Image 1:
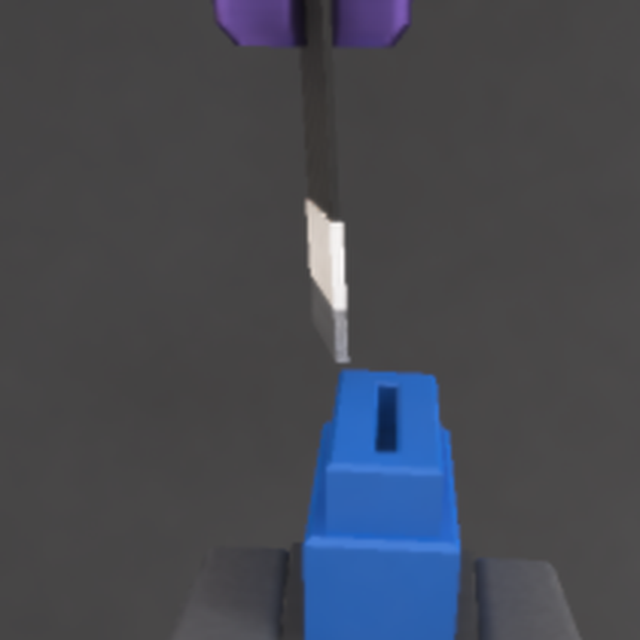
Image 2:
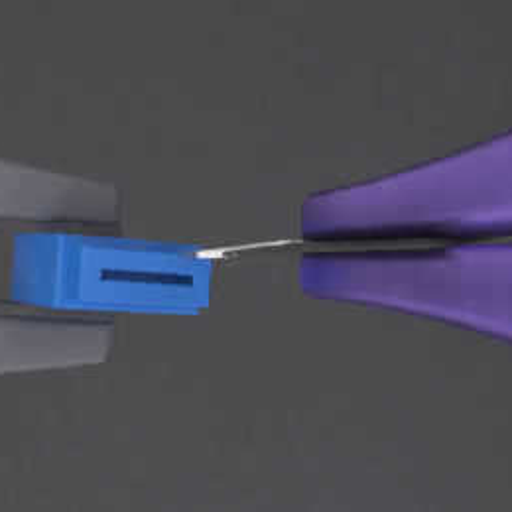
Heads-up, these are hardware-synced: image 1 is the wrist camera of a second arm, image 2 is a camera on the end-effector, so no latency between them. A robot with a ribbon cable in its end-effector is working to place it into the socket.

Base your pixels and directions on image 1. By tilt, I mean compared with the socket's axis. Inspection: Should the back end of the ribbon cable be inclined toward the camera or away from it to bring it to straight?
The back end should be inclined 3° toward the camera.

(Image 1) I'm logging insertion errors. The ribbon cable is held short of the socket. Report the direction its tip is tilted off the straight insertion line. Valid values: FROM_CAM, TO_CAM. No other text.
TO_CAM

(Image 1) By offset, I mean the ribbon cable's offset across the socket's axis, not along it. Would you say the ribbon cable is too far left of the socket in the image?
Yes

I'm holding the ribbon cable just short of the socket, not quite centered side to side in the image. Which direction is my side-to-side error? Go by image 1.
Leftward.

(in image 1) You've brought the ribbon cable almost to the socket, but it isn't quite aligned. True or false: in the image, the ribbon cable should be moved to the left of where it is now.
False

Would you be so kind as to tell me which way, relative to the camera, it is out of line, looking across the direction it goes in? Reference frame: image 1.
Away from the camera

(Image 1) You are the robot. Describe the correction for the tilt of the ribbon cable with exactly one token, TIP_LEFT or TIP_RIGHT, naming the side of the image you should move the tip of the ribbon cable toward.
TIP_LEFT

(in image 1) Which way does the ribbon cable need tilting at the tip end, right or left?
Left

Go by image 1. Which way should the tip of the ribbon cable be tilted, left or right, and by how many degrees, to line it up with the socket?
Left, 3 degrees
